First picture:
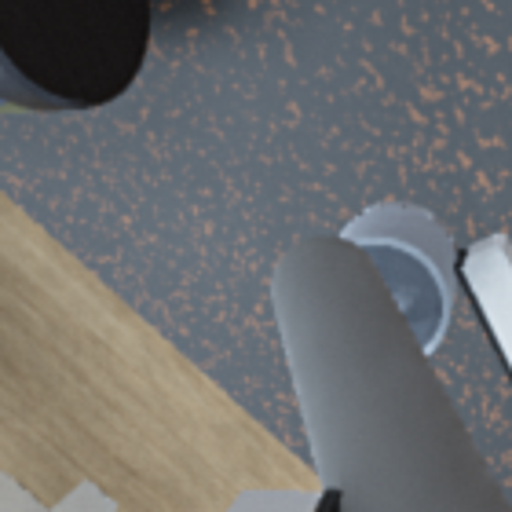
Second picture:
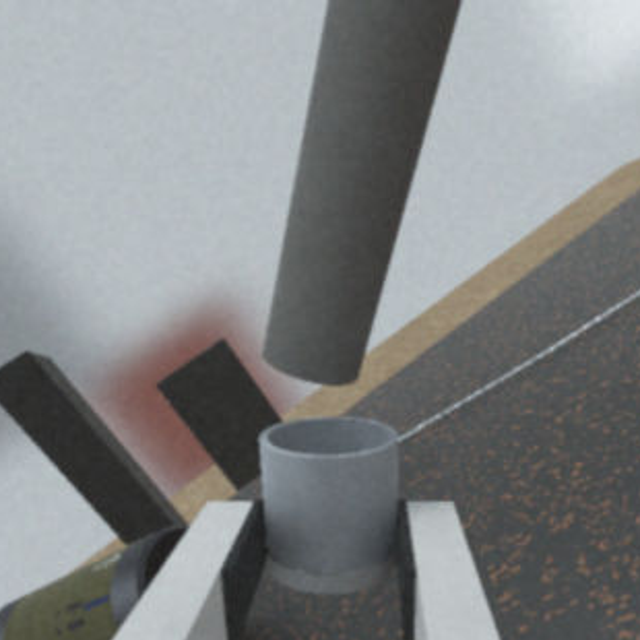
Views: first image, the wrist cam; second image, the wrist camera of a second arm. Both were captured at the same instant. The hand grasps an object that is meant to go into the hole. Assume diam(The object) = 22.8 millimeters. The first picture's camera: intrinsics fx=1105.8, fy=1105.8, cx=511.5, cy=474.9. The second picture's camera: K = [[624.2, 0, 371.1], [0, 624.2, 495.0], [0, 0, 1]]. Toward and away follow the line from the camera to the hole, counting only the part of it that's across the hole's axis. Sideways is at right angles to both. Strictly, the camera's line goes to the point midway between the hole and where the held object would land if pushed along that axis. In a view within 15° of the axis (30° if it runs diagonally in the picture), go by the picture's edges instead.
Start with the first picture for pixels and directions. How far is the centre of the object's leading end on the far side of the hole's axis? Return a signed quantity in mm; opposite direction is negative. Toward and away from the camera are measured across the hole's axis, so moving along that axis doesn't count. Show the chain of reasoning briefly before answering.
The first picture: leading end at (326, 289), hole at (380, 305)
The second picture: leading end at (311, 363), hole at (329, 435)
Let g be the gap along the axis, d the offset away from the first picture's camera, and s the offset to the right in the first picture
s ≈ -11.7 mm
In the first picture it looks 1.5 mm out along the axis: 0.35 g + 0.93 d + 0.06 s = 1.5
In the second picture it looks 16.4 mm out along the axis: 0.96 g - 0.15 d - 0.25 s = 16.4
Solving: g = 13.6 mm, d = -2.8 mm
Answer: -2.8

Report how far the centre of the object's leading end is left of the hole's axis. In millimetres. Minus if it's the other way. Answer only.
+11.7

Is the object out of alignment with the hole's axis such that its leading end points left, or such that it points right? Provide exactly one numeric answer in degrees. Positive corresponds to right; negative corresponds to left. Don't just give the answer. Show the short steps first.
Leading end at (326, 289)
50 mm back along its center line: (364, 382)
If it were straight, that would be at (272, 382)
The difference has a component of 82.2 px right
At about 6.05 px/mm, that's 82.2 / 6.05 = 13.6 mm
Its back end leans asin(13.6 / 50) = 16° that way, so its leading end points left
Answer: -16
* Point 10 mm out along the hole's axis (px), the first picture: (374, 320)
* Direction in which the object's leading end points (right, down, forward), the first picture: [-0.27, -0.46, 0.85]
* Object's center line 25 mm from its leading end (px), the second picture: (336, 253)
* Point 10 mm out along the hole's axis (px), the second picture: (328, 390)
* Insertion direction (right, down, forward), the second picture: [0.00, 0.92, 0.38]
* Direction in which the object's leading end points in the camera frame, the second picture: [-0.26, 0.82, 0.50]
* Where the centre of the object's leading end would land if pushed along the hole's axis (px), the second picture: (313, 421)
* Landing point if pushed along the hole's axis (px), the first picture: (337, 269)

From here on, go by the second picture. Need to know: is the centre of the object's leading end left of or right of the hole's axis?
Left

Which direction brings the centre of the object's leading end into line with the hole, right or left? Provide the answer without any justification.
Right

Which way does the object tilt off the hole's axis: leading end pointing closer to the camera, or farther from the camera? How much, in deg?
10° farther

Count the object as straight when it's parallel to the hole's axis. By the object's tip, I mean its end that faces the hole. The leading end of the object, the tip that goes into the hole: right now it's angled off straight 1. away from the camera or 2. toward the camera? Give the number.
1
